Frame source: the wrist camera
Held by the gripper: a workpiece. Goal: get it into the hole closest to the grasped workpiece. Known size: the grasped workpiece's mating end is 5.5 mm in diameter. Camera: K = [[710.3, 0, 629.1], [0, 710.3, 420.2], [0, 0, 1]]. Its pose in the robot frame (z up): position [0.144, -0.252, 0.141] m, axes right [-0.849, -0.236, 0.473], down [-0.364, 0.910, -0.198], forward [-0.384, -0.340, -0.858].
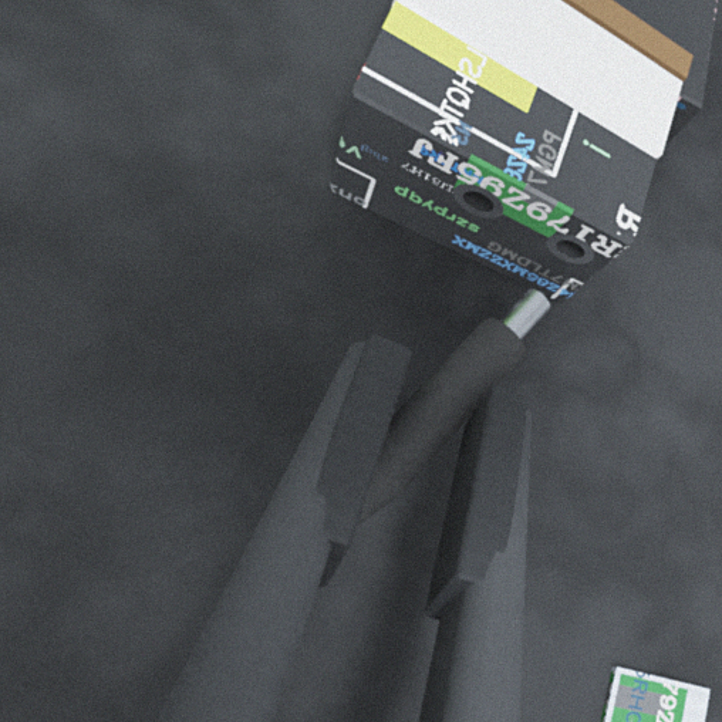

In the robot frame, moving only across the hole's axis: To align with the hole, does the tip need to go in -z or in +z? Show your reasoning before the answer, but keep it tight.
Move right ≈ 2.4 mm, along [-0.97, 0.00, 0.25]
Move away from the camera ≈ 2.7 mm, along [-0.25, 0.00, -0.97]
z: 2.4 × 0.25 + 2.7 × -0.97 = -2.0 mm
So: -z
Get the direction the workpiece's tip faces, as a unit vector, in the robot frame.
[-0.36, -0.93, 0.03]
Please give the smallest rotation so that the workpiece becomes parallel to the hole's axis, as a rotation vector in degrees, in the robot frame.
[2, 0, 21]
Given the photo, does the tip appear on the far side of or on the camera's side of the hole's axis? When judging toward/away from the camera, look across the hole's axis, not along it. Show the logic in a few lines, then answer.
Tip at (541,297), hole at (570,249)
Gap along the axis ≈ 13.5 mm
Pushed straight in, it lands at (560,237)
Its miss has a component of 7.6 px towards the camera
Scale that way ≈ 2.78 px/mm
Offset = 7.6 / 2.78 = 2.7 mm
So: Camera's side
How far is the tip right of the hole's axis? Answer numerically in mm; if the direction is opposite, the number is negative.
-2.4
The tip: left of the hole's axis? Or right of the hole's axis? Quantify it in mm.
Left, 2.4 mm
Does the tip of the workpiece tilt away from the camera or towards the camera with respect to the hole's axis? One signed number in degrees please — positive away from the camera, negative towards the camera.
4
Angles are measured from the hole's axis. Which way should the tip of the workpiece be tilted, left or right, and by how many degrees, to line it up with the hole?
Left, 21 degrees
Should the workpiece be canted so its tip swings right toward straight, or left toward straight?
Left
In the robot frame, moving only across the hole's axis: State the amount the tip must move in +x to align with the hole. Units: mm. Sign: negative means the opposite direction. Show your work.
Move right ≈ 2.4 mm, along [-0.97, 0.00, 0.25]
Move away from the camera ≈ 2.7 mm, along [-0.25, 0.00, -0.97]
x: 2.4 × -0.97 + 2.7 × -0.25 = -3.0 mm
So: -3.0
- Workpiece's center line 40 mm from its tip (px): (393,458)
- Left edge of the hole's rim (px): (556,244)
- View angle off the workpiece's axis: 62°
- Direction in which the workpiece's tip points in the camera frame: [0.54, -0.72, 0.43]
